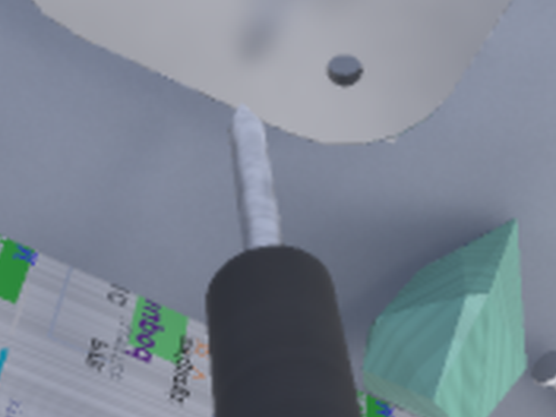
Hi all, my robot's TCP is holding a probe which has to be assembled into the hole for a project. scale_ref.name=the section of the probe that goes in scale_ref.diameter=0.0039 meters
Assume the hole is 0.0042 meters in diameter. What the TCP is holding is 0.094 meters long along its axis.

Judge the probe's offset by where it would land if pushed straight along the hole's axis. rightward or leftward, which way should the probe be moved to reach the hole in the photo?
rightward

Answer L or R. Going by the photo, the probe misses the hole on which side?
L

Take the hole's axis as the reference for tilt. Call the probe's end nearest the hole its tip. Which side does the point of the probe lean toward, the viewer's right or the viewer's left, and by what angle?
The viewer's left, 8°

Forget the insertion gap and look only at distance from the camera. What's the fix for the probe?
Move it toward the camera.

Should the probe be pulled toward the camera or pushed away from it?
pulled
